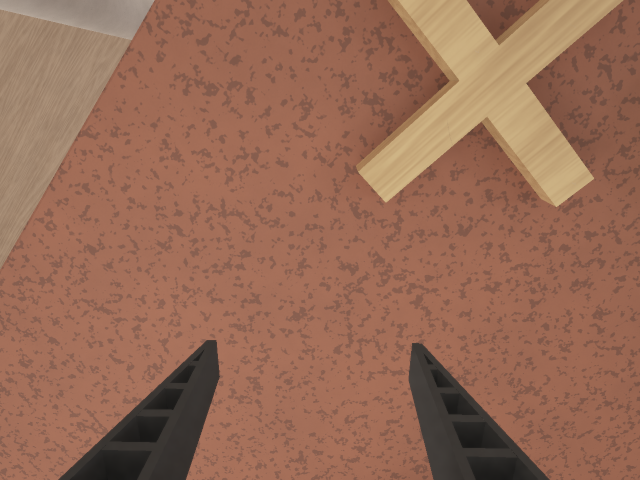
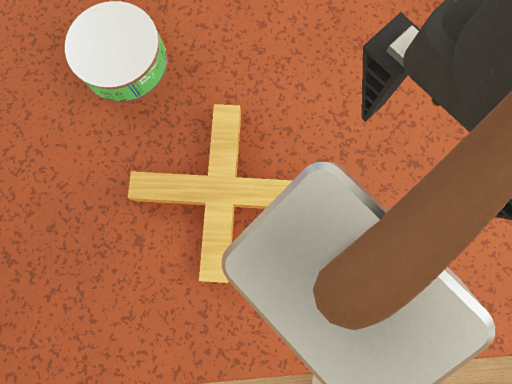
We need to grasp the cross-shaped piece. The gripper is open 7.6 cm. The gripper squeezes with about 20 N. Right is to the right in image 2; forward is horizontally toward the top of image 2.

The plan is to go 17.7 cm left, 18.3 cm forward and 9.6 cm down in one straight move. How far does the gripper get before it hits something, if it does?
All the way
